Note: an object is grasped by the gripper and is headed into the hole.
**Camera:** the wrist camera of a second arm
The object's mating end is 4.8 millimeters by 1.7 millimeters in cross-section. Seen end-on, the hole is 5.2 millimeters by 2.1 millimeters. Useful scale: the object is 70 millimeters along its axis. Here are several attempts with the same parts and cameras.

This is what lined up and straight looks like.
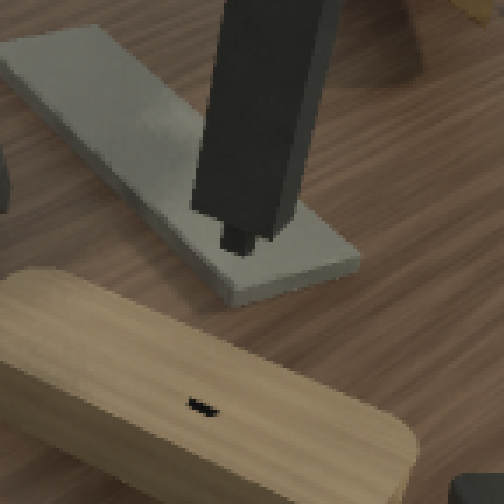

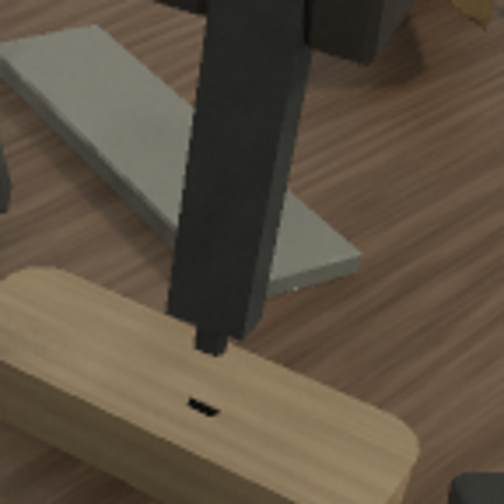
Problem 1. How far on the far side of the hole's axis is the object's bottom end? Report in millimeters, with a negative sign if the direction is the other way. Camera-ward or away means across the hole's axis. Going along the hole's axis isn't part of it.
0.6
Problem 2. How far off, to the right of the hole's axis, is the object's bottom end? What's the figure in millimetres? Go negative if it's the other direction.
-0.9

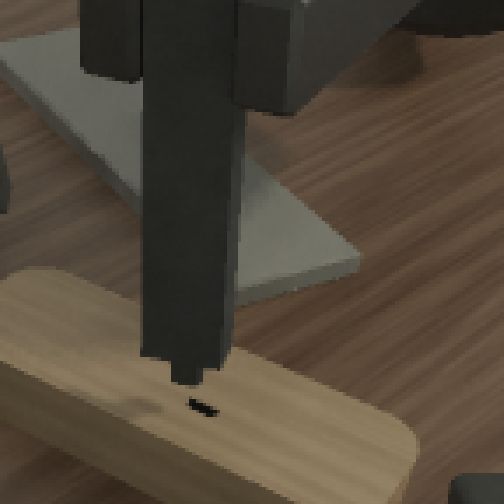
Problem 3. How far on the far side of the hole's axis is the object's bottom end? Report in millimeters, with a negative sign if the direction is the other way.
1.0
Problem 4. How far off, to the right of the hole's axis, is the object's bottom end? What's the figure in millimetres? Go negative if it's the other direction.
-3.0

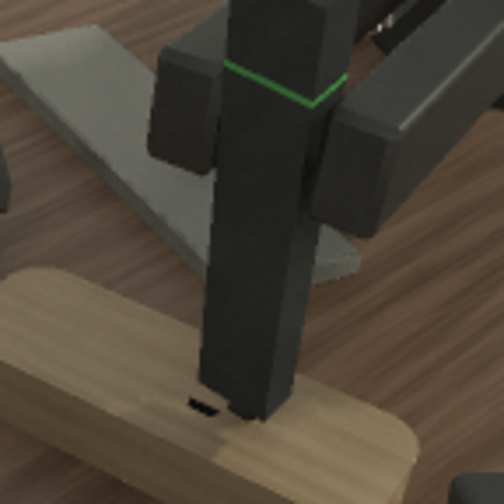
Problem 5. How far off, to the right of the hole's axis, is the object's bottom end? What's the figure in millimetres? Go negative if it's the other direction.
5.4

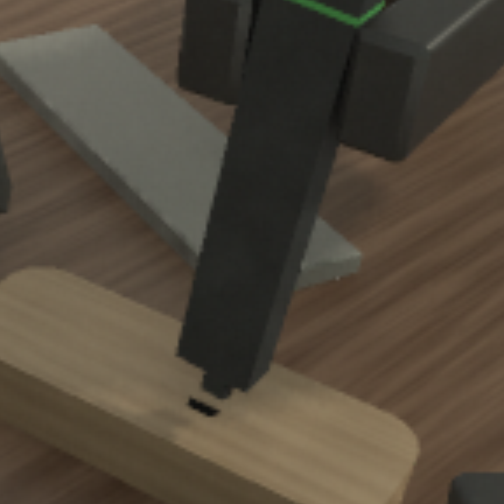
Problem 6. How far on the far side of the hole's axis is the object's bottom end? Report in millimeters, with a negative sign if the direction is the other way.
-0.4
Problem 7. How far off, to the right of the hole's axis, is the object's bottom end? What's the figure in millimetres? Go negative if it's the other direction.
1.1
